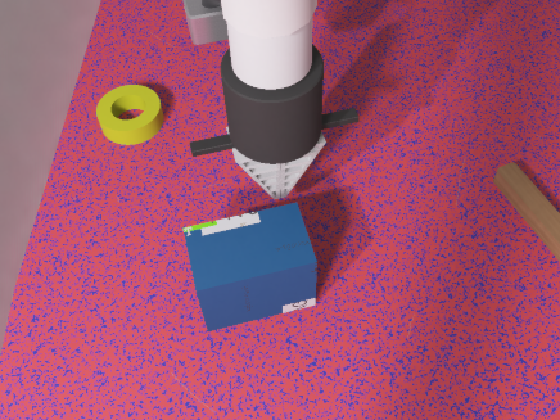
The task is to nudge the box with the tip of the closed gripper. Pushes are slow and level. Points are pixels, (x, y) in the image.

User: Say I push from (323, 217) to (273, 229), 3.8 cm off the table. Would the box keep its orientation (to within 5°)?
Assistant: No.
